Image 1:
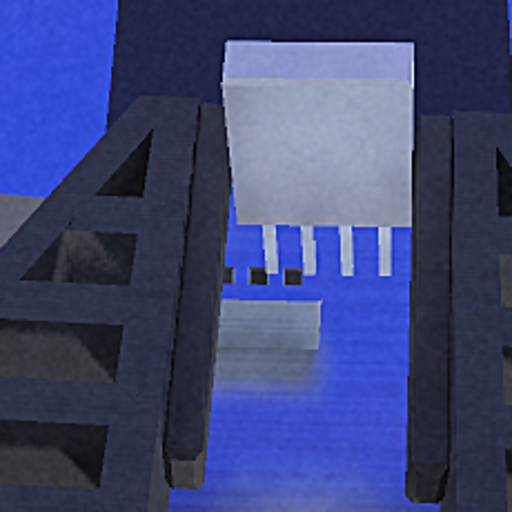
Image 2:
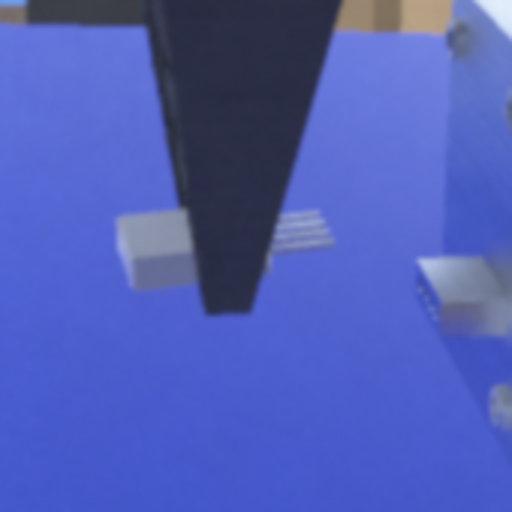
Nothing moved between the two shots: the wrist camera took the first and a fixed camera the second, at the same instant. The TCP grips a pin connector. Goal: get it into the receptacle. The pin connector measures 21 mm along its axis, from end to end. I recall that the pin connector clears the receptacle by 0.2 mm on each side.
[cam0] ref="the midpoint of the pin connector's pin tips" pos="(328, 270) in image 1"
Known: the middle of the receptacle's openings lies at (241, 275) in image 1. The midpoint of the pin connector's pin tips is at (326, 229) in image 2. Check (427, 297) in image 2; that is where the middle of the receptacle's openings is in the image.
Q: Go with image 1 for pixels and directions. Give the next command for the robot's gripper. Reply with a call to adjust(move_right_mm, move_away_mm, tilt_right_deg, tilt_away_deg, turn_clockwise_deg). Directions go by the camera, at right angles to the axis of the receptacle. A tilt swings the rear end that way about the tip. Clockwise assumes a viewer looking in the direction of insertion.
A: adjust(-6.2, 5.6, 3, -4, -2)
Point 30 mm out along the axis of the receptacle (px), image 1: (235, 6)
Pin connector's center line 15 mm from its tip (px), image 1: (321, 124)
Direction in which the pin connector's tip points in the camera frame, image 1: [0.06, 0.62, 0.78]
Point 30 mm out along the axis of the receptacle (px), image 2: (129, 310)
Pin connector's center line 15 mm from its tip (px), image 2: (180, 247)
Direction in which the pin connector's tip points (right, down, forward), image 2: [0.95, -0.14, 0.27]
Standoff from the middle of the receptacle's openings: 9.5 mm
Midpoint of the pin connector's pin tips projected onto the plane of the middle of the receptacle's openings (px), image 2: (417, 226)
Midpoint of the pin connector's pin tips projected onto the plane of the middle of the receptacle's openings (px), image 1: (325, 342)
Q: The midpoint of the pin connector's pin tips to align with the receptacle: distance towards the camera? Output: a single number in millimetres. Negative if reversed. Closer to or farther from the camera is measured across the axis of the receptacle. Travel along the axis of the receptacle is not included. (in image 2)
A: 3.8
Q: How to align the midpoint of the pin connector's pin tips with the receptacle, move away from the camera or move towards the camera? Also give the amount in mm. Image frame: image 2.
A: 3.8 mm towards
